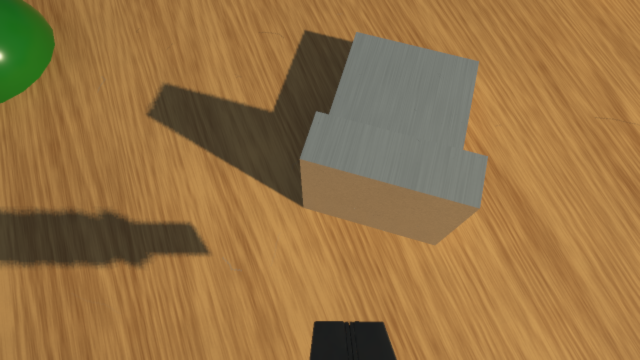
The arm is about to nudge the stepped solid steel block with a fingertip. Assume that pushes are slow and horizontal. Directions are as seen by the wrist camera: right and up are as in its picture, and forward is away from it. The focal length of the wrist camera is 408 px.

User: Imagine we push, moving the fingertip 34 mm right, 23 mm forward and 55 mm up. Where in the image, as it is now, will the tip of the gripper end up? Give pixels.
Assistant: [442, 150]

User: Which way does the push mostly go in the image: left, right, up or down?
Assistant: up

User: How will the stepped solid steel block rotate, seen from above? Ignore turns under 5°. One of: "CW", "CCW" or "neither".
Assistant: CCW
